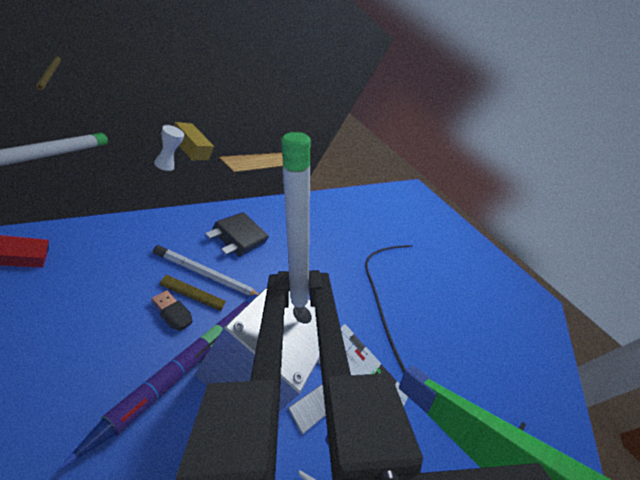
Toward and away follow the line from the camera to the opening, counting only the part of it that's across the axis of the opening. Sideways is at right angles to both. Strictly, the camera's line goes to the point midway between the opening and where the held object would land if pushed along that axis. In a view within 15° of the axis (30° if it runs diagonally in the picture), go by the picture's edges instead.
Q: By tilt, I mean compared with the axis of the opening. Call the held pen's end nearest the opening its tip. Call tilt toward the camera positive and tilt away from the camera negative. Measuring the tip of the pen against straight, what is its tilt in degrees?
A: -18.1°
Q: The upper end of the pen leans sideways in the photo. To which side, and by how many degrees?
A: Left, 22.6°
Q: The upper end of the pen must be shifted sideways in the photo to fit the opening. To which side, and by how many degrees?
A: Right, 22.6°
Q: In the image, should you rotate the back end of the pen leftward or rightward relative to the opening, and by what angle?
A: Rightward, 22.6°
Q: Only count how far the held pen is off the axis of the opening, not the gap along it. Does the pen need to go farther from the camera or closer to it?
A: Farther from the camera, by 6.1 mm.
